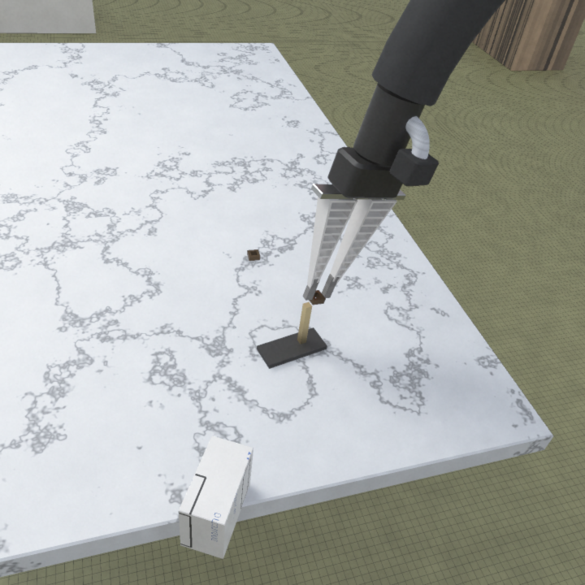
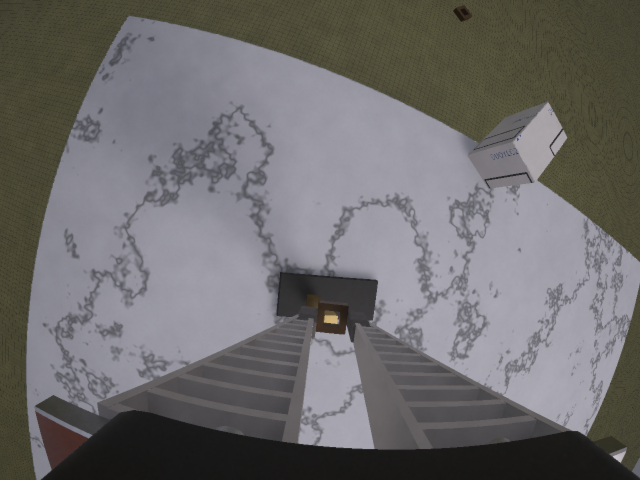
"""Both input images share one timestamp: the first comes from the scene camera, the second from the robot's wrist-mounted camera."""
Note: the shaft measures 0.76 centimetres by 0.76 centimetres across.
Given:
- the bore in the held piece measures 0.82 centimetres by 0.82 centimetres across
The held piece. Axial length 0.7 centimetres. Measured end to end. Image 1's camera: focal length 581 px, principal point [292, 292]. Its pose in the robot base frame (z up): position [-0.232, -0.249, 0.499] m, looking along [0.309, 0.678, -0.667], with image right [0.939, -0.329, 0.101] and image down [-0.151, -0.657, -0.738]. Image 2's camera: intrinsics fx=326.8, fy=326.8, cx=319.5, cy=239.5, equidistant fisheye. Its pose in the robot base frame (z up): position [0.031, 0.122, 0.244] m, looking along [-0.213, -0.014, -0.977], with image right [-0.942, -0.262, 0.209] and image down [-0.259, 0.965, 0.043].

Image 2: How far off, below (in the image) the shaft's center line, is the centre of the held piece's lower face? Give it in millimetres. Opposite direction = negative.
-7.1
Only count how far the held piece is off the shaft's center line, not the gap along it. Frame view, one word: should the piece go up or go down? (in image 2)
down
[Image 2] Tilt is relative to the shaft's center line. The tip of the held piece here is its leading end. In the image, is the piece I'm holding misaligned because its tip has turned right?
Yes
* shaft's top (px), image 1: [307, 304]
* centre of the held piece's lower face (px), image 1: [314, 300]
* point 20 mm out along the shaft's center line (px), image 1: [309, 291]
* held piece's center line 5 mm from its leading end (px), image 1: [316, 296]
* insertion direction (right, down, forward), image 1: [-0.10, 0.74, 0.67]
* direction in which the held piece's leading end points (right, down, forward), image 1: [-0.30, 0.77, 0.56]
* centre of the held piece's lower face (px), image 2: [331, 315]
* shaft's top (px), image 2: [330, 322]
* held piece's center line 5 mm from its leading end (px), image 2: [331, 318]
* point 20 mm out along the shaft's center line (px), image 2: [340, 333]
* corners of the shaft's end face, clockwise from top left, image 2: [324, 315], [337, 315], [336, 328], [323, 328]
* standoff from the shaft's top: 12.0 mm
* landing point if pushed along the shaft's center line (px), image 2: [326, 310]
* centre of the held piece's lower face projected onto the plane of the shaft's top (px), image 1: [313, 308]
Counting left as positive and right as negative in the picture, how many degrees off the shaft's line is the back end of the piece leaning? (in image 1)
-11°
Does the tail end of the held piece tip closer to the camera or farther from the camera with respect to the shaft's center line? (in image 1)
farther
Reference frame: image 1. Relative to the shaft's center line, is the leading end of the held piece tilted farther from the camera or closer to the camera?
closer
